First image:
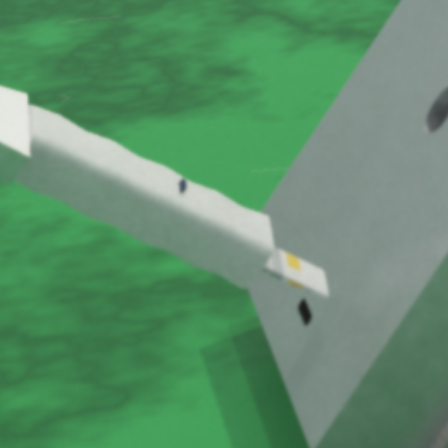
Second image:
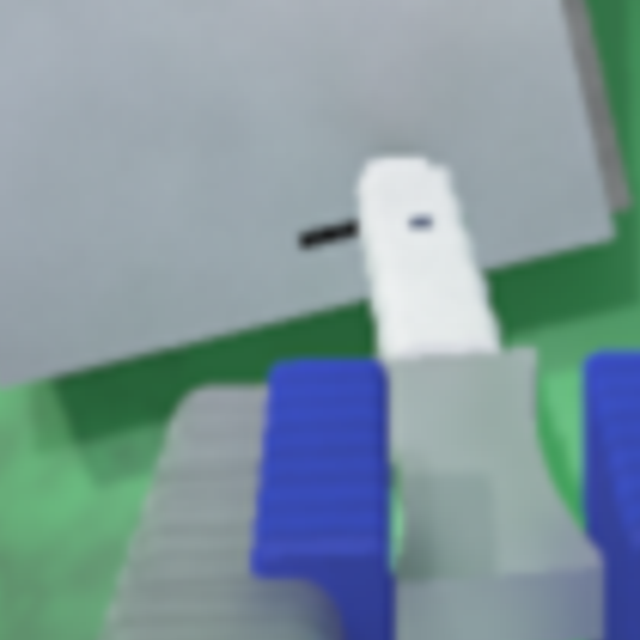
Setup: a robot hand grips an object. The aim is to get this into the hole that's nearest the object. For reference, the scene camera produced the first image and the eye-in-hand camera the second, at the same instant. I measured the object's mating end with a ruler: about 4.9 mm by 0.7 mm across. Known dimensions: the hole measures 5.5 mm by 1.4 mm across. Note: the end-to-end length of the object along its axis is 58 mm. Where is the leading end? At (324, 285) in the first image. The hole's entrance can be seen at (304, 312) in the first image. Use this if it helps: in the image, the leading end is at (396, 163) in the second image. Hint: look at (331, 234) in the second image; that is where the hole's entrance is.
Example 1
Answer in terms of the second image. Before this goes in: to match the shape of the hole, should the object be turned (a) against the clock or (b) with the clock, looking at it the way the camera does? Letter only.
a

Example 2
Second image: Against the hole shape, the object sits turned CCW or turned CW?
CW

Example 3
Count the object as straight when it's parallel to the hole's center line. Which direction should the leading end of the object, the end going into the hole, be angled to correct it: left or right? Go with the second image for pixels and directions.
right

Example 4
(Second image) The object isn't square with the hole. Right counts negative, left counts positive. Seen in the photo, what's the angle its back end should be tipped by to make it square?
4°

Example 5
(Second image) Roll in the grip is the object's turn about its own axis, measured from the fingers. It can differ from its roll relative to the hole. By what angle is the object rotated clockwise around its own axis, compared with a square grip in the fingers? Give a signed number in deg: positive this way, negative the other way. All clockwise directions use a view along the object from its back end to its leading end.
0

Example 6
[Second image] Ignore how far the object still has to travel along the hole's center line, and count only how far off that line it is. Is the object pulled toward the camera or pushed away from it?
pulled

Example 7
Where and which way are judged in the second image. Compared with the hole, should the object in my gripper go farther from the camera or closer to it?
It should go farther from the camera.

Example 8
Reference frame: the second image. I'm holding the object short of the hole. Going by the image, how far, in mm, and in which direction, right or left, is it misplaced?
5 mm, right

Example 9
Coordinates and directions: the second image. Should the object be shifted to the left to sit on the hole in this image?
Yes

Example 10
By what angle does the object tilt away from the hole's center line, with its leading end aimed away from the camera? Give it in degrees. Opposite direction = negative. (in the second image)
-1
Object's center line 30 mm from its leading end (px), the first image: (64, 161)
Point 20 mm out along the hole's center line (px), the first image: (139, 226)
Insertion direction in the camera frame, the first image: [0.77, 0.45, 0.45]
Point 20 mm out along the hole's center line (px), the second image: (328, 353)
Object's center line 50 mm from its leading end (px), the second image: (480, 522)
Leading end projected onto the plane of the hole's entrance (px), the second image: (396, 151)
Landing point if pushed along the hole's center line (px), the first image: (344, 296)
